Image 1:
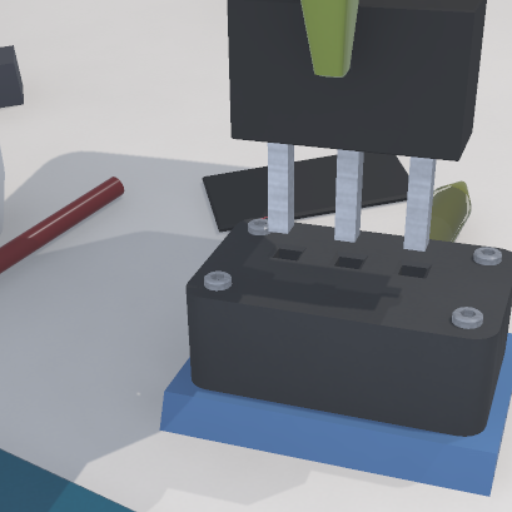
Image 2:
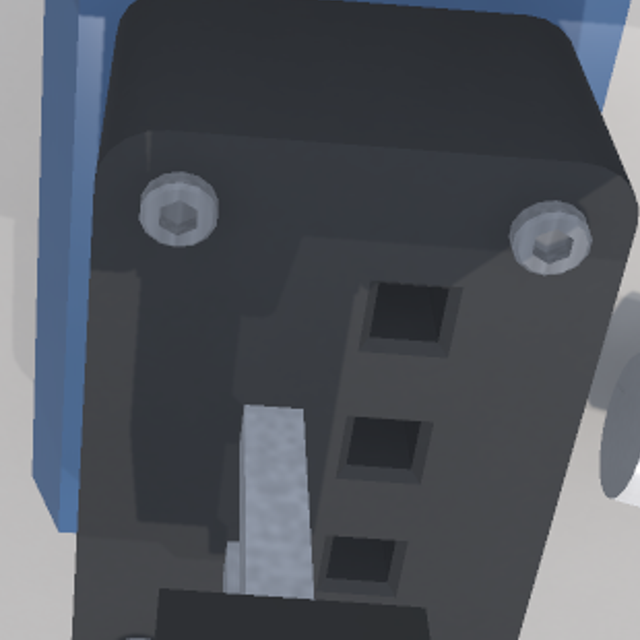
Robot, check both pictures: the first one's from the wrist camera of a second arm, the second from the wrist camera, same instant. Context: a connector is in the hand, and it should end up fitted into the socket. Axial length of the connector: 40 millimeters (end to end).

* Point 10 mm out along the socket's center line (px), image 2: (398, 562)
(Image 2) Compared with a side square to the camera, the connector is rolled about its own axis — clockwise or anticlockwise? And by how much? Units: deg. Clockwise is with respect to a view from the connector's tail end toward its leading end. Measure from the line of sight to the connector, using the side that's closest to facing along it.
Clockwise, 6°
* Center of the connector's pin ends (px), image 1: (347, 236)
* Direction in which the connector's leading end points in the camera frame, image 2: [0.03, -0.51, 0.86]
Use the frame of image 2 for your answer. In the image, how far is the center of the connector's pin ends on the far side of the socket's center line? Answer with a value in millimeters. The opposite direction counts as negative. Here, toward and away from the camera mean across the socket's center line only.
+0.2
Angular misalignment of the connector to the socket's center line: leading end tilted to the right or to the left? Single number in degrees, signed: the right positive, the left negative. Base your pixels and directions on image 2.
0
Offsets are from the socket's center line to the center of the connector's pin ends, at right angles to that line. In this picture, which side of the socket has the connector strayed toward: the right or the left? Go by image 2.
It has strayed toward the left.
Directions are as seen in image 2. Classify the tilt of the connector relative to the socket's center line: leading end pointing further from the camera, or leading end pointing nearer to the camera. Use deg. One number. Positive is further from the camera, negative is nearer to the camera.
0
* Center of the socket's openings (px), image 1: (348, 260)
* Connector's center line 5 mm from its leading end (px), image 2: (252, 625)
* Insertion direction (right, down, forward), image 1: [0.03, 0.83, 0.55]
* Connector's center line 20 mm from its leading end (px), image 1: (351, 124)
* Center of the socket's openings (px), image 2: (384, 450)
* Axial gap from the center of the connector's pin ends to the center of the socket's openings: 9.3 mm
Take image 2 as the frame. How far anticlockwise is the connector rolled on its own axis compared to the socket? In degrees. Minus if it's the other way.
0
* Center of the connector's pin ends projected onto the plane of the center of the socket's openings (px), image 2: (250, 459)
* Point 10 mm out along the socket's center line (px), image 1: (350, 210)
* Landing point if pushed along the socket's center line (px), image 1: (345, 284)
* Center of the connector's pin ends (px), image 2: (252, 562)
